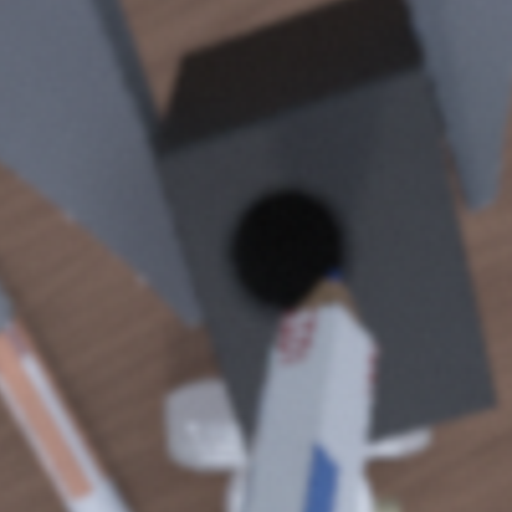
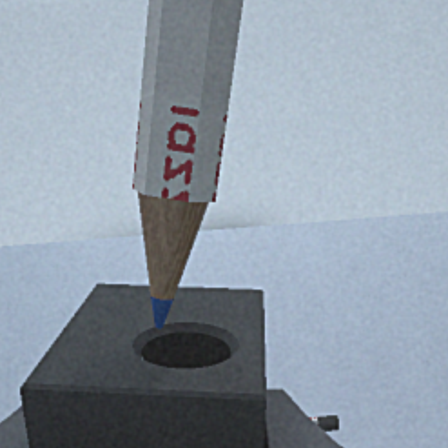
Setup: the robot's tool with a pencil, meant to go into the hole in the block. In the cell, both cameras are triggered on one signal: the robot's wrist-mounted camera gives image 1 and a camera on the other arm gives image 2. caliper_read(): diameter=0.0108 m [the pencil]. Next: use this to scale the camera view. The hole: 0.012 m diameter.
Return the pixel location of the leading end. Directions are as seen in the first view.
[334, 277]
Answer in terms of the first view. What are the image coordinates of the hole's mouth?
[287, 254]
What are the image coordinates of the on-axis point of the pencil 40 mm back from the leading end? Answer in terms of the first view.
[303, 473]
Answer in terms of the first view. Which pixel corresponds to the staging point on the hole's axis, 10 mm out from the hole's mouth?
[287, 283]
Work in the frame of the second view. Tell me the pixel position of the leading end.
[158, 327]
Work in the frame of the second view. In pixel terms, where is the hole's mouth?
[186, 343]
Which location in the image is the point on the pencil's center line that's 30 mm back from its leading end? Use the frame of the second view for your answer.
[185, 90]
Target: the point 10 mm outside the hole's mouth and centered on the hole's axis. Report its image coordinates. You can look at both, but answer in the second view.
[185, 271]
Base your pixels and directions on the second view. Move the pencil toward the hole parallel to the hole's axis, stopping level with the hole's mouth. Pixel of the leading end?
[159, 331]
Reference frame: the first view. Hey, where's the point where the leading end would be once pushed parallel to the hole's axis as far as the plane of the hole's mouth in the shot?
[334, 275]
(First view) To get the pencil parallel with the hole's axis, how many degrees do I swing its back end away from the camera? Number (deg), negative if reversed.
-8
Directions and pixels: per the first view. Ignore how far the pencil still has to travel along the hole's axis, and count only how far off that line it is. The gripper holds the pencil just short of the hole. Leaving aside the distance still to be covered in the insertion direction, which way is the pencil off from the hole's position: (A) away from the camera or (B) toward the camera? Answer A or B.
A
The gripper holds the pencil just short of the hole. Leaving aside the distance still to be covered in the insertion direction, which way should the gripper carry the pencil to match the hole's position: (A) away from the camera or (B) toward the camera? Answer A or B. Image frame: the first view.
B
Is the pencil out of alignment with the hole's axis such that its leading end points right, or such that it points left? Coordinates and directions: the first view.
right
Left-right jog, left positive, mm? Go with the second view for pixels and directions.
-3.6 mm
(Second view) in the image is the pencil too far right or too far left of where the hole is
too far left
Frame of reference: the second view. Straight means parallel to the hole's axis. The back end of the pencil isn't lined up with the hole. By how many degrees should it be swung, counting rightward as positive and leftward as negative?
-8°
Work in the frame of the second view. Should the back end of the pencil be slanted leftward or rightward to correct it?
It should be slanted leftward.
